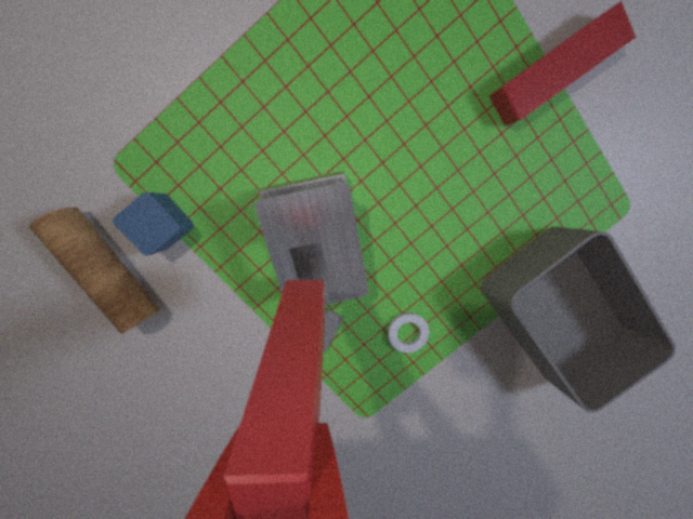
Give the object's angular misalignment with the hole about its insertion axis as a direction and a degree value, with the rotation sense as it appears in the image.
clockwise 11 deg
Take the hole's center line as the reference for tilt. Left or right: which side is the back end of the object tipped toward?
Left
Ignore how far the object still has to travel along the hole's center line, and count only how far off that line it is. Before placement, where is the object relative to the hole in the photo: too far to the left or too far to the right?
It's too far to the left.
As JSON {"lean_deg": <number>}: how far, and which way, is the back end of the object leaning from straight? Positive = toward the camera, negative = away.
{"lean_deg": -3}
